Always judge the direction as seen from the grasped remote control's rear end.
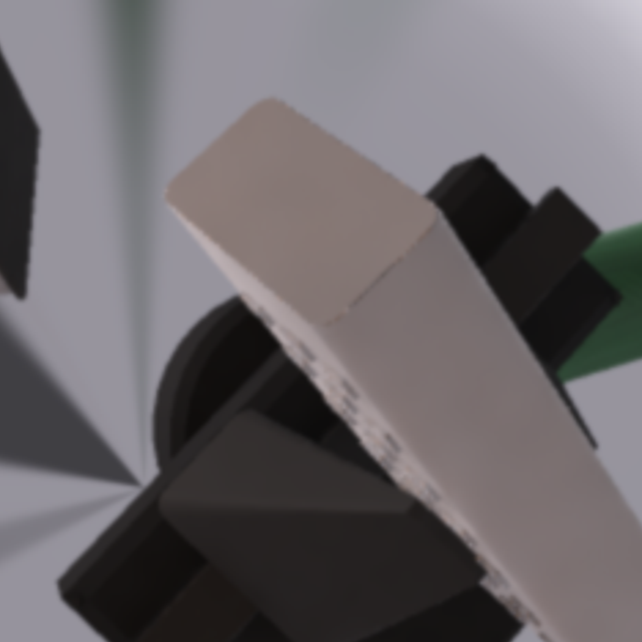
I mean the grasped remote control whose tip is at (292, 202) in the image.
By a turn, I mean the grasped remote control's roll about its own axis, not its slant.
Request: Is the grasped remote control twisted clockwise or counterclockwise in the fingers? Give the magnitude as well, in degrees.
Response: 4° counterclockwise

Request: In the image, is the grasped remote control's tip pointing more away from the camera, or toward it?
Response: Toward

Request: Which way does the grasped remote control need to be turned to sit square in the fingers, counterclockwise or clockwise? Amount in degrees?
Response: 4° clockwise
